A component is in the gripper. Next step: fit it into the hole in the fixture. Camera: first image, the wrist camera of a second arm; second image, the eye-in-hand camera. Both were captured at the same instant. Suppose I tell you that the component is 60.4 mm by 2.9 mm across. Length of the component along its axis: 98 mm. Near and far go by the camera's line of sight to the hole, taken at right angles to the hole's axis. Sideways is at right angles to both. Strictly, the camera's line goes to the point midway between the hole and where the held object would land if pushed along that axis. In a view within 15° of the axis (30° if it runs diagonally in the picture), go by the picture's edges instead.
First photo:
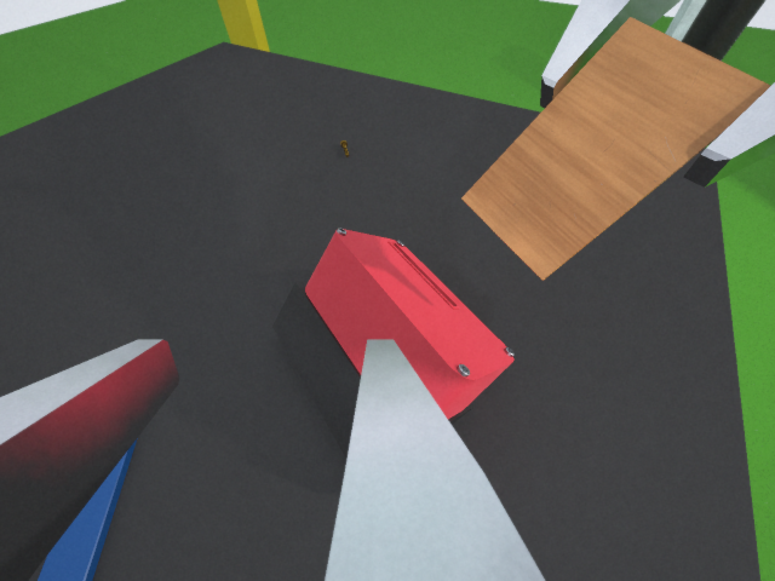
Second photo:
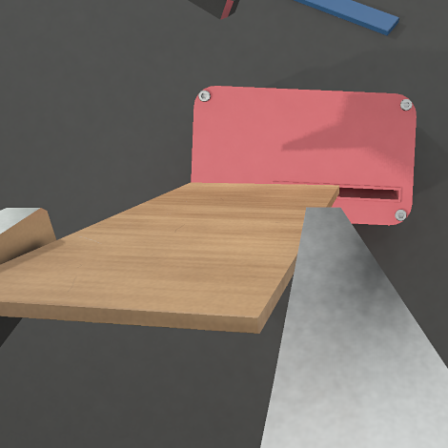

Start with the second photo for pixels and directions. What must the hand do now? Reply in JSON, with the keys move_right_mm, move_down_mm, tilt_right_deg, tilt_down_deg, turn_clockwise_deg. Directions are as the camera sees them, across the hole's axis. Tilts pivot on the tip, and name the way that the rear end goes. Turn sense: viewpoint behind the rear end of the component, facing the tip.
{"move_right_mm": 27.9, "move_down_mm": 8.2, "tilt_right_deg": 7, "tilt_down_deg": -5, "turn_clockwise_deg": 3}
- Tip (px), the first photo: (499, 236)
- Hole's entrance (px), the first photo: (422, 271)
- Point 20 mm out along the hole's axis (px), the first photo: (440, 246)
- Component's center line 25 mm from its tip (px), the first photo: (539, 198)
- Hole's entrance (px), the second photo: (336, 192)
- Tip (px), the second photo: (263, 187)
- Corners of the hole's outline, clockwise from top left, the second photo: (274, 184), (399, 190), (398, 199), (273, 193)
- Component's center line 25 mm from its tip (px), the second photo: (240, 203)
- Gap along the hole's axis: 46 mm
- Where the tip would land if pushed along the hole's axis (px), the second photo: (280, 175)
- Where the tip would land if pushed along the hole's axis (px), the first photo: (446, 302)
